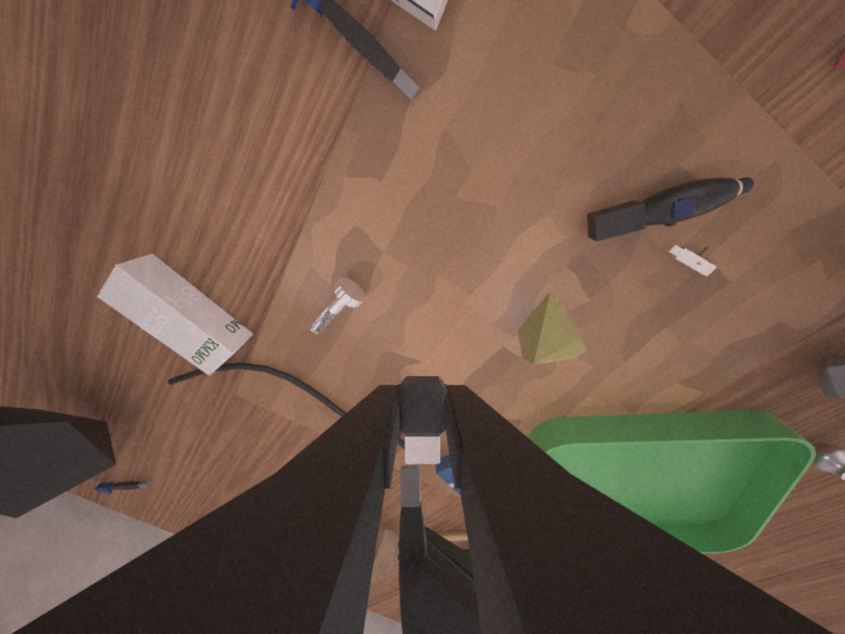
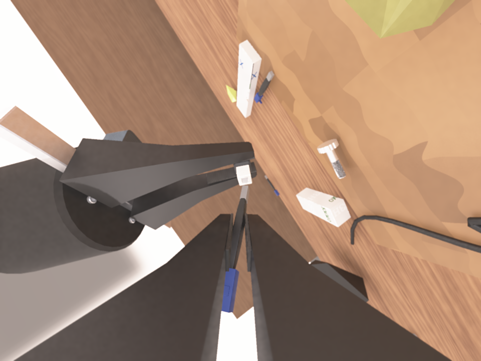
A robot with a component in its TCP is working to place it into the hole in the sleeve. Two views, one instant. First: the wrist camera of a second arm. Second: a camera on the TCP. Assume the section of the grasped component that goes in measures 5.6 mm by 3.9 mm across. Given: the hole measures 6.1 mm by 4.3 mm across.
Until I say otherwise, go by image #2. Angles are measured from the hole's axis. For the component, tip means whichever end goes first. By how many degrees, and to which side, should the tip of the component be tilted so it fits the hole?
16.3° to the left
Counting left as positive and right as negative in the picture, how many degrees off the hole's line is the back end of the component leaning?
16.3°
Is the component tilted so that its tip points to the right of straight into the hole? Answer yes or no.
yes
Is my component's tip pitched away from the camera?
Yes.
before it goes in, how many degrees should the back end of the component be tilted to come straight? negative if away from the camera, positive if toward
-2.1°
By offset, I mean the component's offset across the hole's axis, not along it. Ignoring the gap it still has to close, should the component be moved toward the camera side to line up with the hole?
Yes
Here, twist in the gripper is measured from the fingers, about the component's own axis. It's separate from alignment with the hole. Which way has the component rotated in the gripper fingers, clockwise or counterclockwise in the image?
Counterclockwise
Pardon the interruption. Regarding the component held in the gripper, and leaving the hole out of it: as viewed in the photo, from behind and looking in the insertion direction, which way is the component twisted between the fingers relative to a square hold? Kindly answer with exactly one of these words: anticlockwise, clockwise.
anticlockwise
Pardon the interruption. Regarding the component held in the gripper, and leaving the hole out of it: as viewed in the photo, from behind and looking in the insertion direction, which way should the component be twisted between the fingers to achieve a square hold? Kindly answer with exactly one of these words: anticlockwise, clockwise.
clockwise
